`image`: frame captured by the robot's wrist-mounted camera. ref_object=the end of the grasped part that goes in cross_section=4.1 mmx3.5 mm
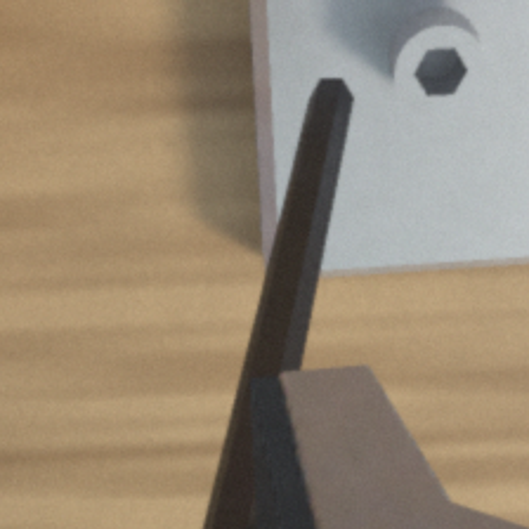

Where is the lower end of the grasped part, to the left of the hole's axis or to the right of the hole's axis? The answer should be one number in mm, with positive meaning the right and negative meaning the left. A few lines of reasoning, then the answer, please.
Leading end at [331, 96], hole at [440, 72]
Gap along the axis ≈ 2.9 mm
Pushed straight in, it lands at [329, 85]
Its miss has a component of 110.9 px to the left
Scale that way ≈ 11.16 px/mm
Offset = 110.9 / 11.16 = 9.9 mm
=> -9.9
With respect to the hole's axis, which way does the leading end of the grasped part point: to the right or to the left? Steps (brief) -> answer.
Leading end at [331, 96]
50 mm back along its center line: [270, 373]
If it were straight, that would be at [384, 365]
The difference has a component of 112.4 px to the left
At about 14.71 px/mm, that's 112.4 / 14.71 = 7.6 mm
Its back end leans asin(7.6 / 50) = 9° that way, so its leading end points to the right
=> Right
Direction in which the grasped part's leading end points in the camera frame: [0.12, -0.63, 0.77]
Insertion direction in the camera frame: [-0.04, -0.62, 0.78]
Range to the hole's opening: 17.3 cm
